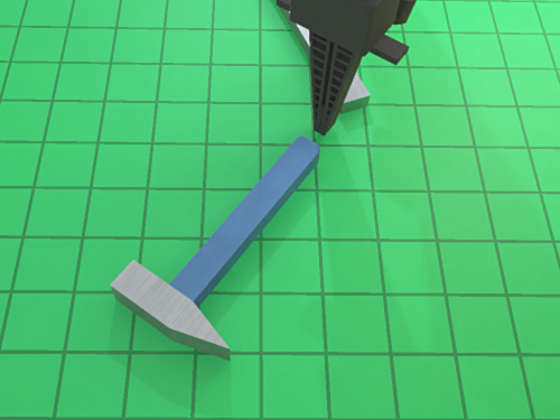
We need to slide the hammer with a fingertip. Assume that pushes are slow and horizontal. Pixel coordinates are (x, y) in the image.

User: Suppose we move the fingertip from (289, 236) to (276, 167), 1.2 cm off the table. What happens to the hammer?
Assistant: It slides, and turns counterclockwise by about 10° (seen from above).

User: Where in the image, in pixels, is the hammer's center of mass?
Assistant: (174, 298)
